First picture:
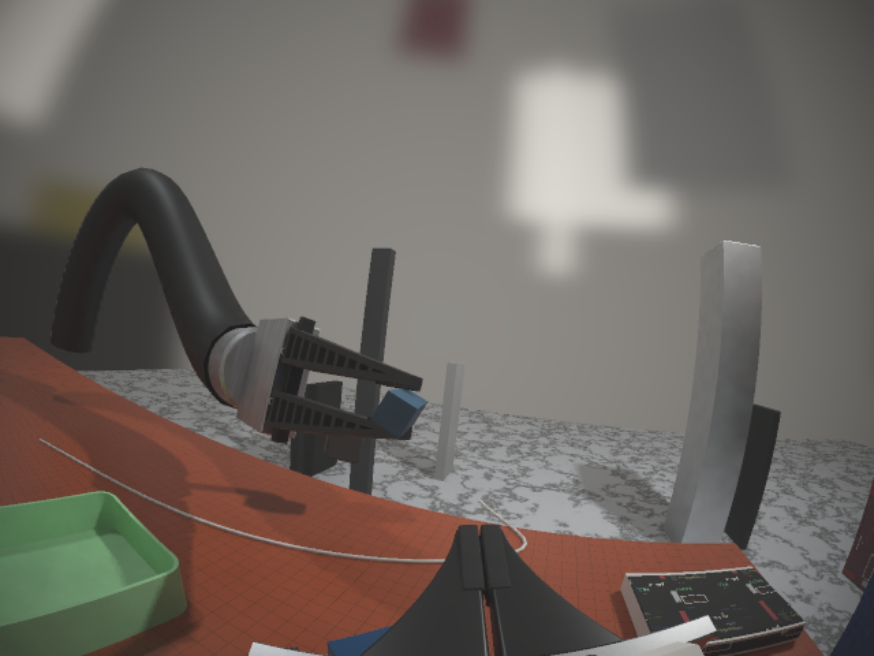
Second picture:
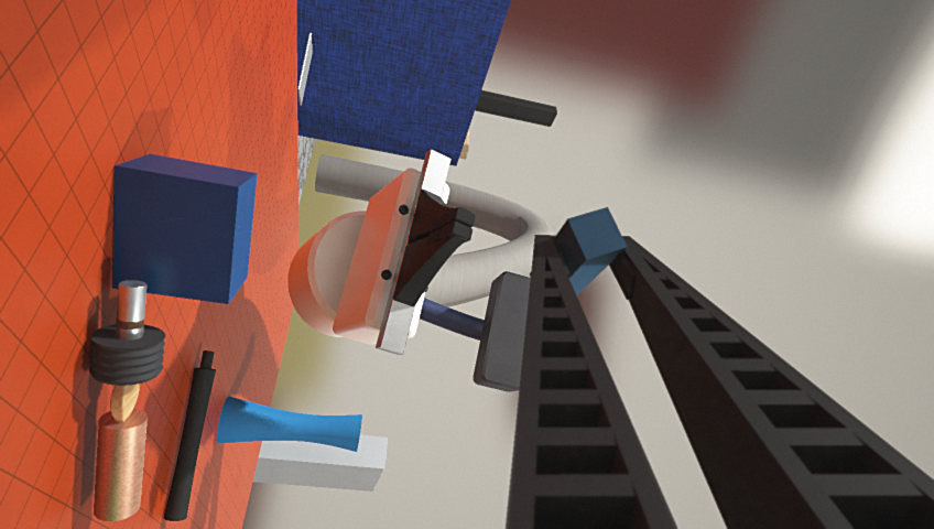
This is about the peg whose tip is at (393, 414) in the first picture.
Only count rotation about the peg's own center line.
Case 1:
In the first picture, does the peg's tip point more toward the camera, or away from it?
Toward

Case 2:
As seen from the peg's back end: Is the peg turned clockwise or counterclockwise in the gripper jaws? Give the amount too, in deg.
20° counterclockwise

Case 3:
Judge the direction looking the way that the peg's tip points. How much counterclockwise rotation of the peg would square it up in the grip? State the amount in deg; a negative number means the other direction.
-20

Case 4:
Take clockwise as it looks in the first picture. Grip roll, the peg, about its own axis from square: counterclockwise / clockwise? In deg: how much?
20° clockwise

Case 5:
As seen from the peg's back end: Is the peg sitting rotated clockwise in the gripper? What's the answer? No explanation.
No
